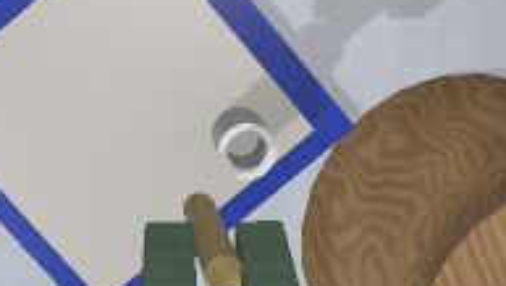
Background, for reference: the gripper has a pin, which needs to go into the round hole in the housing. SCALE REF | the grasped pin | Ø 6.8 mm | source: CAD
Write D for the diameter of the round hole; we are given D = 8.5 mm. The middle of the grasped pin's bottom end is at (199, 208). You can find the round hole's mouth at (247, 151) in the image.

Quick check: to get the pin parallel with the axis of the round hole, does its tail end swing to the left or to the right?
left
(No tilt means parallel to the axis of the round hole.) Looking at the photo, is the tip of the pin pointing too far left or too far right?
It's pointing too far left.
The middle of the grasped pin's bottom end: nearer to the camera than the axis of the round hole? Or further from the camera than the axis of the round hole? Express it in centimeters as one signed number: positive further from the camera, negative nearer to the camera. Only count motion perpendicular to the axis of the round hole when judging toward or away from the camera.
0.55
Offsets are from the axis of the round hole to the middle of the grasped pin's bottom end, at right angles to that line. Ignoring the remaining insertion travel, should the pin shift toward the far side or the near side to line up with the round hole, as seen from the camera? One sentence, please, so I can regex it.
It should shift toward the near side.
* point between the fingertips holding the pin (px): (214, 237)
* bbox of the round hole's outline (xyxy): [228, 133, 266, 170]
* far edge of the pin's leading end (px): (203, 222)
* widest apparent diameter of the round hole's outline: 38 px
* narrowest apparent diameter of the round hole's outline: 36 px
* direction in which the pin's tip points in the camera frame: [-0.08, -0.09, 0.99]
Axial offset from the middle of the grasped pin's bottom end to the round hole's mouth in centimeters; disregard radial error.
Can't tell exactly from nearly end-on: probably 0.00 to 2.20 cm. A look from the side would settle it.
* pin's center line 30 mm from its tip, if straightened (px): (208, 256)
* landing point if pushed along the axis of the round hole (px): (196, 192)
